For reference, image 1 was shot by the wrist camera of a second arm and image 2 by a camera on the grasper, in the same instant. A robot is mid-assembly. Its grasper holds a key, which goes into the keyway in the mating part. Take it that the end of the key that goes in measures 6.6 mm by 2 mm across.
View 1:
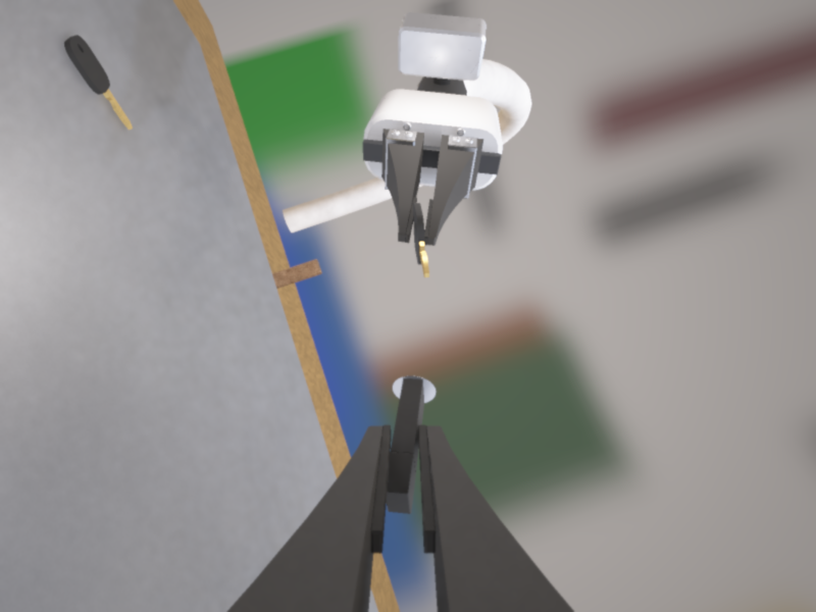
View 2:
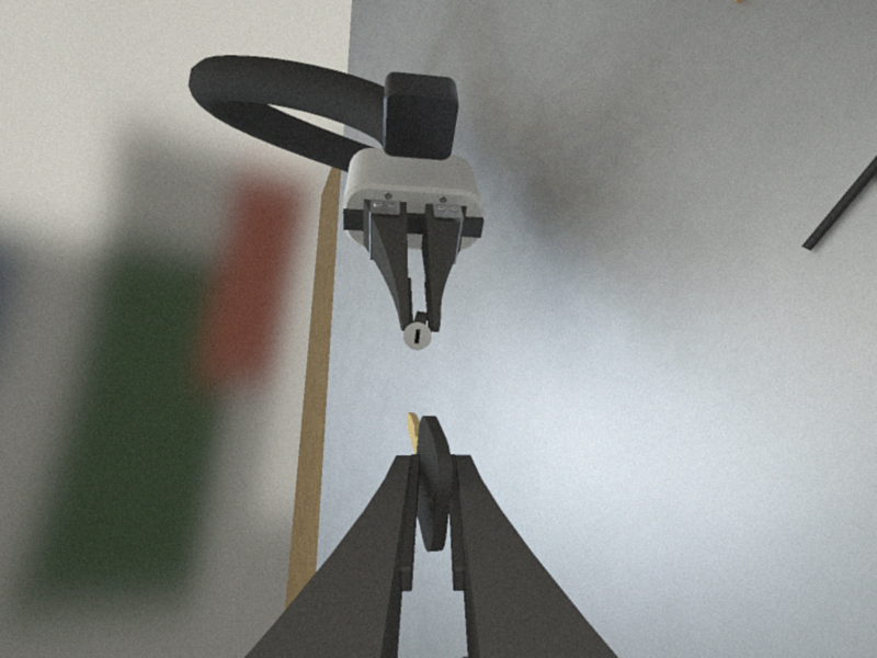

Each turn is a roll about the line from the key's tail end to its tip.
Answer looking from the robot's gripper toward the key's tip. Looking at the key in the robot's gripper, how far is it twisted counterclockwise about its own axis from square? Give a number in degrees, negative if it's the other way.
-6
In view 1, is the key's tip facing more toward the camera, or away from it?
toward
